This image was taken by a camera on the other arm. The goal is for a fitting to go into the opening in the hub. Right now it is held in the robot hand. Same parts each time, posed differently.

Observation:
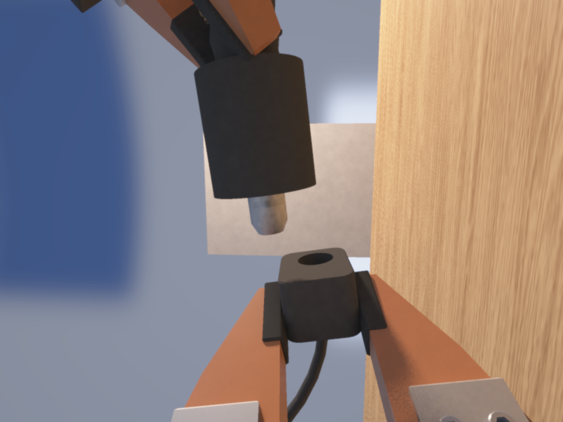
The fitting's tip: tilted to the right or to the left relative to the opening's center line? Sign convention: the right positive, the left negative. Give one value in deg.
-1

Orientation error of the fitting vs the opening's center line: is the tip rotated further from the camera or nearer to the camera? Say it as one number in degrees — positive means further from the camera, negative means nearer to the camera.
0

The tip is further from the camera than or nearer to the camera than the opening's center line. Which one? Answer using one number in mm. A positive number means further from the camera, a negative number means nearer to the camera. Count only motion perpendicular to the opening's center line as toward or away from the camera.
-4.5
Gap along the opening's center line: 10.8 mm

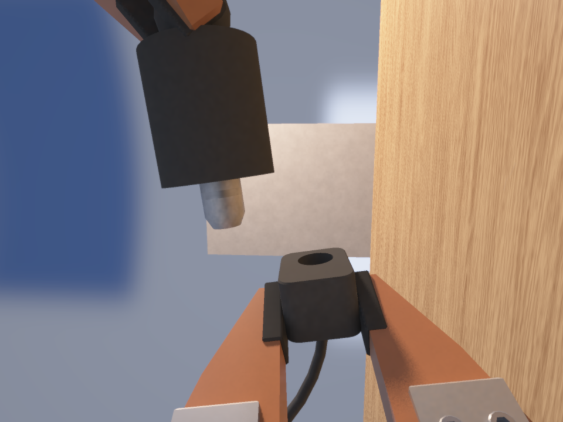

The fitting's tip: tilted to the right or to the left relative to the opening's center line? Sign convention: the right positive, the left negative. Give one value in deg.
-1

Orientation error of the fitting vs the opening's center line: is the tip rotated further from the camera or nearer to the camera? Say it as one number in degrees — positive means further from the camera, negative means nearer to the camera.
-2

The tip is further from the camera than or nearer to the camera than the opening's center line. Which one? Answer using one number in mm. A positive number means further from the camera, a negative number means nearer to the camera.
-10.3
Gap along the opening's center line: 15.4 mm

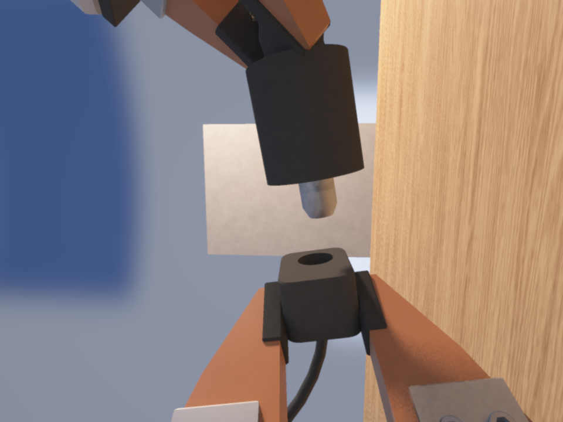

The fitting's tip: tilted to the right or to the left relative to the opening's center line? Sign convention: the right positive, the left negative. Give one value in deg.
2

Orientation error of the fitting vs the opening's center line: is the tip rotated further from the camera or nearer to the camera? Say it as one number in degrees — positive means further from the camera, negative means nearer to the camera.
1

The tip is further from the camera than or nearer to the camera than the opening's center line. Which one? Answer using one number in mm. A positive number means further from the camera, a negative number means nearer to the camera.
1.3
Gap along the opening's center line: 12.1 mm
